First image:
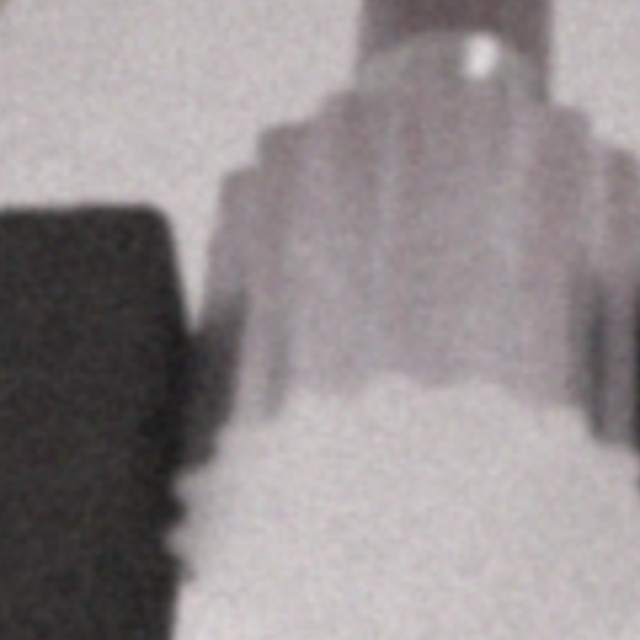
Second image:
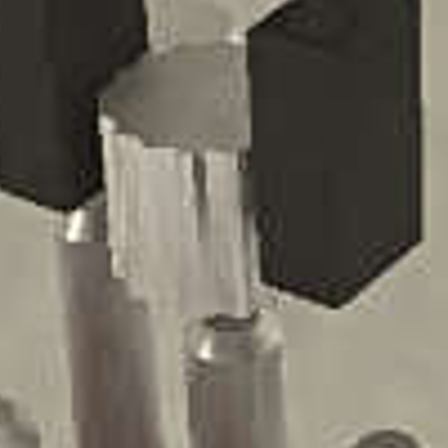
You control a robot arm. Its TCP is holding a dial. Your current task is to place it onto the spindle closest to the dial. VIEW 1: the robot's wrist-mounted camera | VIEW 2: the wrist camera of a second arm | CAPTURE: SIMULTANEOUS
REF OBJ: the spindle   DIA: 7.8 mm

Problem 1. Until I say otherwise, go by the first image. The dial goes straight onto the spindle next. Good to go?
Yes. It's lined up and straight, so push it straight on.
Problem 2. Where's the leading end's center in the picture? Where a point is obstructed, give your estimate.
(443,240)
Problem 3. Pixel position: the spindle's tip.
(449,136)
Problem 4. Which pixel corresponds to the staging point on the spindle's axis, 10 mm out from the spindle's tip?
(437,337)
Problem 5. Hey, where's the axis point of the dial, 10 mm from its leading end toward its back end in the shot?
(427,456)
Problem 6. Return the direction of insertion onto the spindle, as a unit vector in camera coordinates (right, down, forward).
[-0.03, -0.59, 0.80]
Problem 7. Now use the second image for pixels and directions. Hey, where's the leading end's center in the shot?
(226,256)
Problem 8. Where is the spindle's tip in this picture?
(230,315)
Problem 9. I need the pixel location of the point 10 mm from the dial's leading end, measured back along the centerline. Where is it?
(218,139)
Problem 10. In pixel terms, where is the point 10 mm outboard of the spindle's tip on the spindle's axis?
(222,202)
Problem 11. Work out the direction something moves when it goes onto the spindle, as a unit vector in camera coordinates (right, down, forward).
[0.03, 0.82, 0.58]
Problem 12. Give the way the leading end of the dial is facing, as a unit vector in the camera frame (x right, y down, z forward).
[0.03, 0.81, 0.58]
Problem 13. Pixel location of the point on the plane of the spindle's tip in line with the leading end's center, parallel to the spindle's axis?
(230,315)
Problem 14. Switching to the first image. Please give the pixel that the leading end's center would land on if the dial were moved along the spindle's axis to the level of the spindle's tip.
(449,135)
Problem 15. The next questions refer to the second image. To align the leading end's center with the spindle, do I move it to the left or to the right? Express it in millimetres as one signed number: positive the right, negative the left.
0.0
